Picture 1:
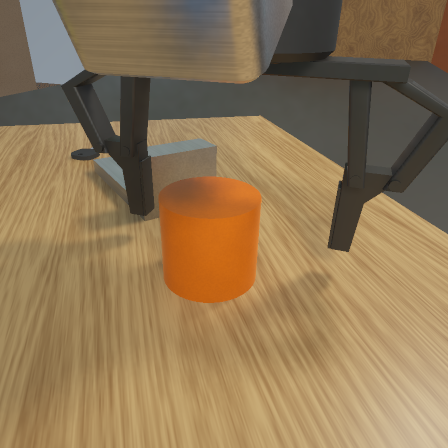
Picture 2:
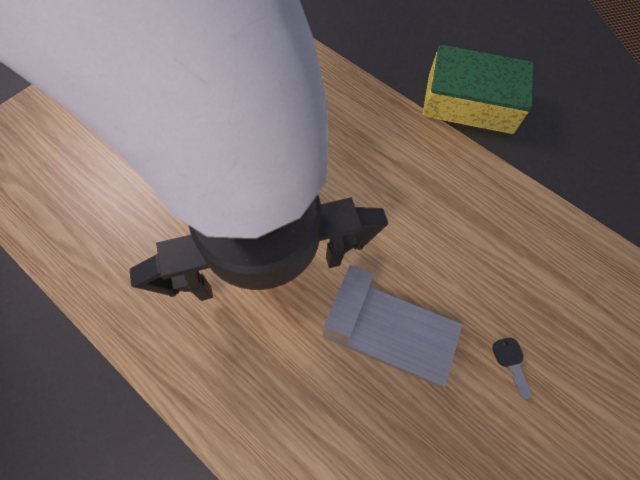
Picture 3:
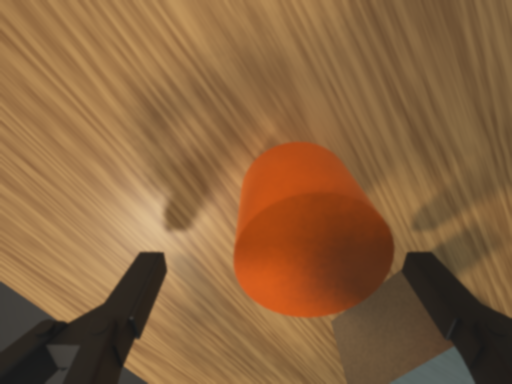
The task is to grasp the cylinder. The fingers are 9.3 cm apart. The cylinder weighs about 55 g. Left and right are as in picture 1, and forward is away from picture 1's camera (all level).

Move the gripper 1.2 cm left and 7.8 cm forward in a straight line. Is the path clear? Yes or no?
No
